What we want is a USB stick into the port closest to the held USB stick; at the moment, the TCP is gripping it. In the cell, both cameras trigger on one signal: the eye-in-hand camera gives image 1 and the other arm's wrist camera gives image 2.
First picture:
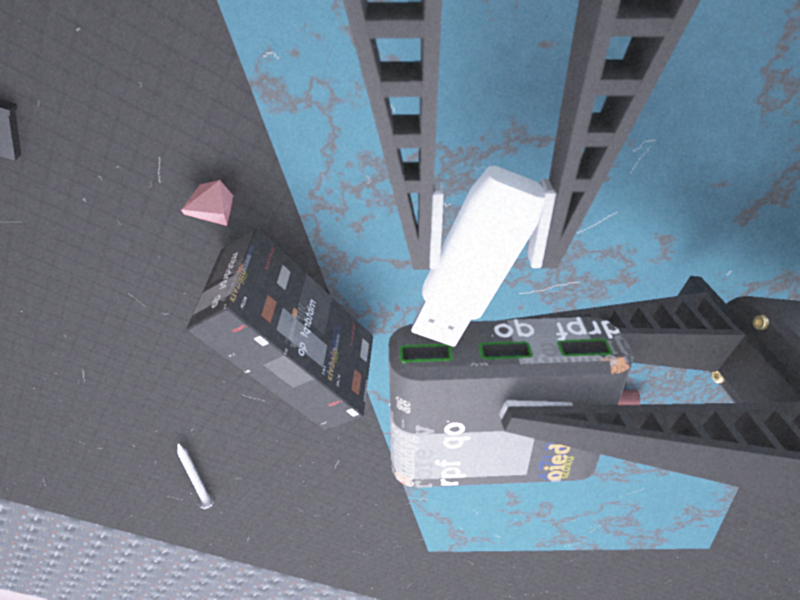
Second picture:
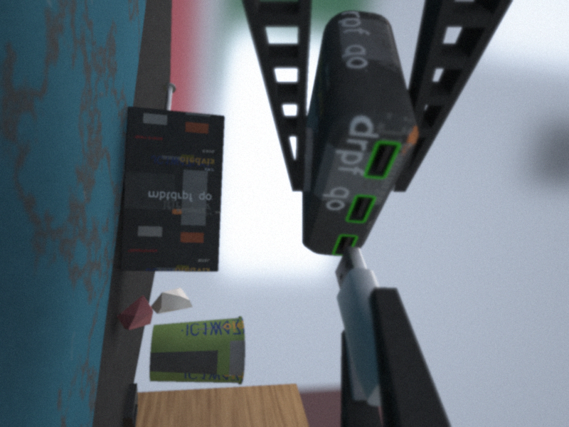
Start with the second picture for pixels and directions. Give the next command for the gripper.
Swing the USB stick's tail end 9° left and 18° away from the camera, pivoting on its leading end. Twist it 10° counterclockwise, as seen from its tail end. Move the USB stick 2 mm away from the camera. Then slide it straight in.
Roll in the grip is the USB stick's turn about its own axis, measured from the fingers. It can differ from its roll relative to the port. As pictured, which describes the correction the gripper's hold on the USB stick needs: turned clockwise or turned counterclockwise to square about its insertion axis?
It needs to be turned counterclockwise.
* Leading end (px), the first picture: (433, 333)
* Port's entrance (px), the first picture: (425, 353)
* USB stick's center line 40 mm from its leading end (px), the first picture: (501, 210)
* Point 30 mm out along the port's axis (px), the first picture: (428, 260)
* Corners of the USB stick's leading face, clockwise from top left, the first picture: (413, 320), (455, 335), (454, 346), (411, 331)
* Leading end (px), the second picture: (346, 259)
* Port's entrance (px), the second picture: (344, 245)
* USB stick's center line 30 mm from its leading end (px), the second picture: (369, 332)
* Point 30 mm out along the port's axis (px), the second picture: (350, 329)
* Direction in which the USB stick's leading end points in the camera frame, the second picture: [-0.09, -0.57, 0.82]
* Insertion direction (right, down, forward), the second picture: [0.02, -0.81, 0.59]
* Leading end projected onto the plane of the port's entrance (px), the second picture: (345, 242)
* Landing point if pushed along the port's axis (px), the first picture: (432, 352)
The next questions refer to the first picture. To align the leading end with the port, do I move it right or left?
Left
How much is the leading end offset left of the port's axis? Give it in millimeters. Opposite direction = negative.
-2
